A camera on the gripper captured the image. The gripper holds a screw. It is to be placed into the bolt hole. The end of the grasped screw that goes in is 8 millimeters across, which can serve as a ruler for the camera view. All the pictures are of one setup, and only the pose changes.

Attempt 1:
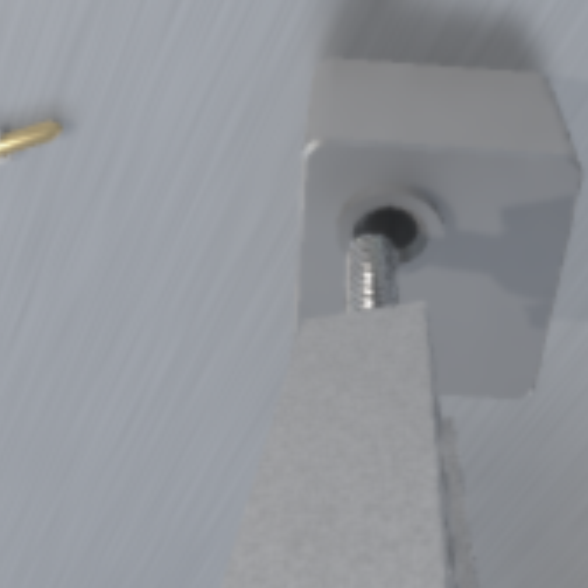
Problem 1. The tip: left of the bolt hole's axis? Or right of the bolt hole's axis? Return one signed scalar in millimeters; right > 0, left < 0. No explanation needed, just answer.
-2.9
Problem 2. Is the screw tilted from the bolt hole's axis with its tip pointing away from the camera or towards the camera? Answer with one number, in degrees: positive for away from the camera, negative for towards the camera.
3
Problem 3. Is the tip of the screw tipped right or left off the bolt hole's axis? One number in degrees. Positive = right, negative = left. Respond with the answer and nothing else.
1
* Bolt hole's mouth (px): (390, 236)
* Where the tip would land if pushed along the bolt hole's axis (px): (372, 248)

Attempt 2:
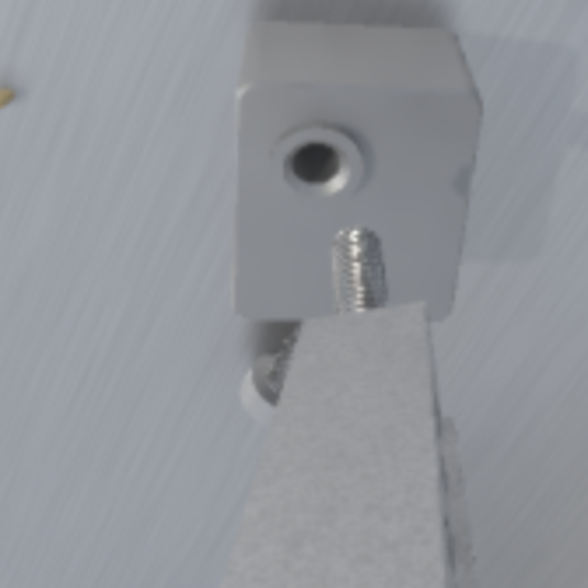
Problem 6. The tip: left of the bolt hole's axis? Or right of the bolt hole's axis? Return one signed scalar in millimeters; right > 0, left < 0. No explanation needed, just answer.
5.9
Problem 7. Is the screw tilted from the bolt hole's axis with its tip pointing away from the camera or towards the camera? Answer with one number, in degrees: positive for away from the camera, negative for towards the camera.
-3
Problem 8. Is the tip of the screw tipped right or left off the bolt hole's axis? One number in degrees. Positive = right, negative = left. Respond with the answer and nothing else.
-1
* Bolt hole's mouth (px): (316, 168)
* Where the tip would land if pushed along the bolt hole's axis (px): (350, 170)
